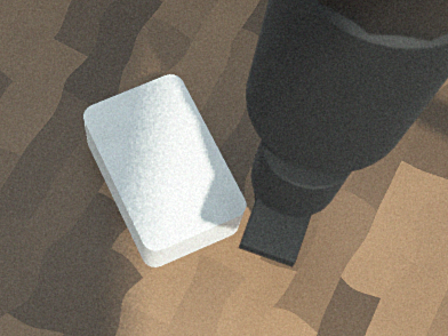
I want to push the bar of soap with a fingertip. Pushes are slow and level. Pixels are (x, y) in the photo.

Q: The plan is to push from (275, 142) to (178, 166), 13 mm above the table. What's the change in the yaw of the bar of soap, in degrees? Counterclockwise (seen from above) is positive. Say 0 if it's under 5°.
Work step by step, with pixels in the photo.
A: In the photo, it goes mostly left.
The center of mass is at (162, 171).
The push's line passes through the center of mass.
Pushing left, through the center of mass, slides it with almost no turn.
Answer: 0
